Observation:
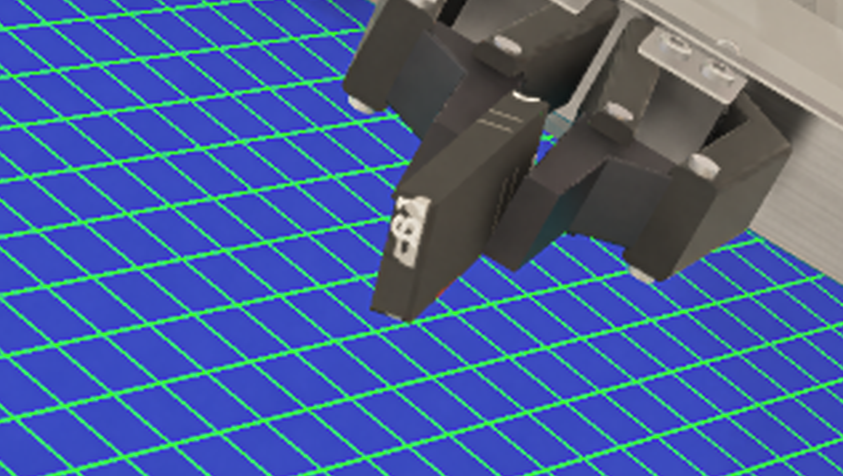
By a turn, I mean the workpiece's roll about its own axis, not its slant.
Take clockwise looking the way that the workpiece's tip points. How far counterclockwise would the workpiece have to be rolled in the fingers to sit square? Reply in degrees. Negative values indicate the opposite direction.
15
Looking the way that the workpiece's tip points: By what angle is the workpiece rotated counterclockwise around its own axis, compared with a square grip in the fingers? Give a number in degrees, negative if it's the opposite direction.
-15
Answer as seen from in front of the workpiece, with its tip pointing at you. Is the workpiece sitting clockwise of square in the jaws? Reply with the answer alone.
No
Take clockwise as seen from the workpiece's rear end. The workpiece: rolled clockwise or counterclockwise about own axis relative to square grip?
Clockwise
